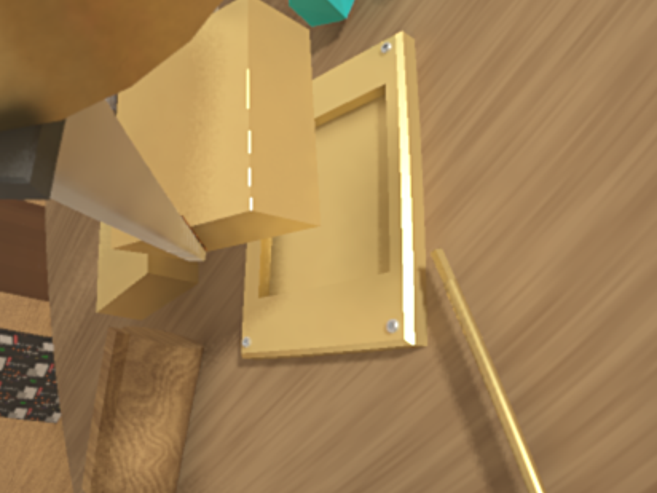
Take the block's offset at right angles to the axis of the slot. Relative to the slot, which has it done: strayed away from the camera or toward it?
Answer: away

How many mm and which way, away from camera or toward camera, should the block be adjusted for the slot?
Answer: 2.4 mm toward the camera.

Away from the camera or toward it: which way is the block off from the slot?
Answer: away

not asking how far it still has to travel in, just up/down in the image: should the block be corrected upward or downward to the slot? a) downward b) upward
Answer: a

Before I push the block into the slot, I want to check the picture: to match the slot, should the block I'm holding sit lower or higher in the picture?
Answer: lower

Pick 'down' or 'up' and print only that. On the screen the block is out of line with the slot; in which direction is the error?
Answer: up

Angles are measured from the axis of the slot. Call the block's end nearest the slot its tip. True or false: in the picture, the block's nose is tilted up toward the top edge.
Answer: True

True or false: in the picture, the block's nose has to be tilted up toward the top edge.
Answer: False

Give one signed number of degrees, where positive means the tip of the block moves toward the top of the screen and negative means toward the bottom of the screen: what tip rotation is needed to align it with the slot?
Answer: -2

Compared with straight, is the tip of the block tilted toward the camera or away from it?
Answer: The tip is tilted 12° away from the camera.
